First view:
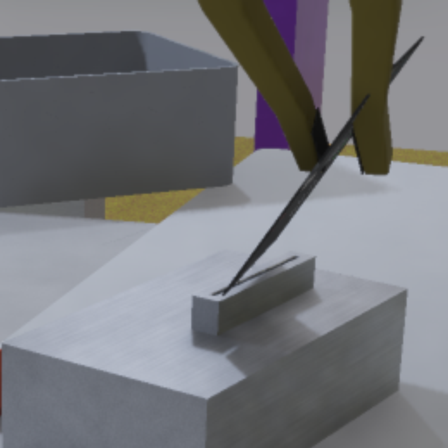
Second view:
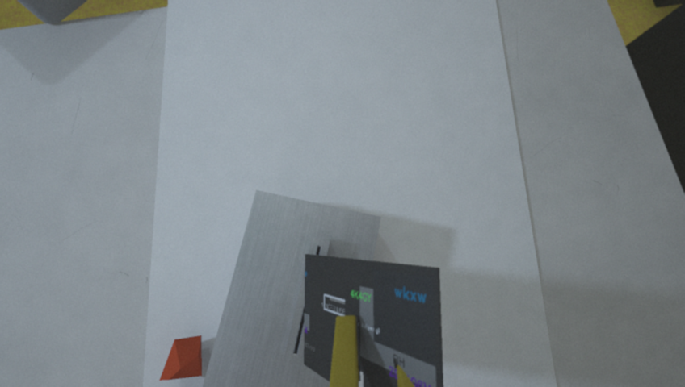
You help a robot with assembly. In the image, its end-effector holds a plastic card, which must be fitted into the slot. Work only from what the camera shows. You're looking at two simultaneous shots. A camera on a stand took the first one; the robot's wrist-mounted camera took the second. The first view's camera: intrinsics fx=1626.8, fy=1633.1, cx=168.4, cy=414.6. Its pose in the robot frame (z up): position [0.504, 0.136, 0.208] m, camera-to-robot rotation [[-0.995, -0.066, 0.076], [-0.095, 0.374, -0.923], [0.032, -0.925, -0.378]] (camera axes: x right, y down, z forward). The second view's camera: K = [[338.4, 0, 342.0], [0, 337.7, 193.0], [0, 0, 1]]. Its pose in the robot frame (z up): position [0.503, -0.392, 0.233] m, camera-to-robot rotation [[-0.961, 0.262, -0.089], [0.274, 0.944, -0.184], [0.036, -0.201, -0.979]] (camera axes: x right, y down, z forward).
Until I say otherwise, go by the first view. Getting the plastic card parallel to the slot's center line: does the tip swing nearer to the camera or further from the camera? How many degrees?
15.2° nearer
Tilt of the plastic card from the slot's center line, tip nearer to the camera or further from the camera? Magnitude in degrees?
15.2° further
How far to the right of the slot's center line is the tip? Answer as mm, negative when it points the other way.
-2
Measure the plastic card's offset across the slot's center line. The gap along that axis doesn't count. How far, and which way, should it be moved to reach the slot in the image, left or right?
2 mm right
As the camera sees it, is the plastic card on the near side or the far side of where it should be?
the near side
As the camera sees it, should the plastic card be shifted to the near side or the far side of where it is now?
the far side
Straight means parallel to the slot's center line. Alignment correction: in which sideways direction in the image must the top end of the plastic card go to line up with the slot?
Left
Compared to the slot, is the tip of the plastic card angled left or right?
Left.
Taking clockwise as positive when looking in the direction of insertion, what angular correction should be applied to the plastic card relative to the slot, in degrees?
13.7°
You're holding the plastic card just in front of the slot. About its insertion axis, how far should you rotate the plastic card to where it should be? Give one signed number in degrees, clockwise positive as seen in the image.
+13.7°
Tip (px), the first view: (250, 266)
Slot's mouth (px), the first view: (256, 274)
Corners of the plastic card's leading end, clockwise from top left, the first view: (273, 239), (275, 240), (224, 295), (222, 293)
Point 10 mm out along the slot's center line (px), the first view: (258, 245)
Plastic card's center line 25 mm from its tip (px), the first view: (291, 209)
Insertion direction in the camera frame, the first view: [-0.03, 0.93, 0.38]
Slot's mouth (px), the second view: (307, 298)
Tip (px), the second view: (304, 307)
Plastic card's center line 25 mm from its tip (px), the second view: (331, 318)
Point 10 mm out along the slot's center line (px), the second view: (306, 300)
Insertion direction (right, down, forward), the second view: [-0.04, 0.20, 0.98]
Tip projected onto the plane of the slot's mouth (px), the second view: (305, 306)
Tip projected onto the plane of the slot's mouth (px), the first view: (249, 277)
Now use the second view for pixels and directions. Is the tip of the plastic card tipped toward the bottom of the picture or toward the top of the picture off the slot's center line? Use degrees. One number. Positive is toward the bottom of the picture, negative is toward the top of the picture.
-4.0
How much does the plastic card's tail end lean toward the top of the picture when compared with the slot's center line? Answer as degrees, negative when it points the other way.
-4.0
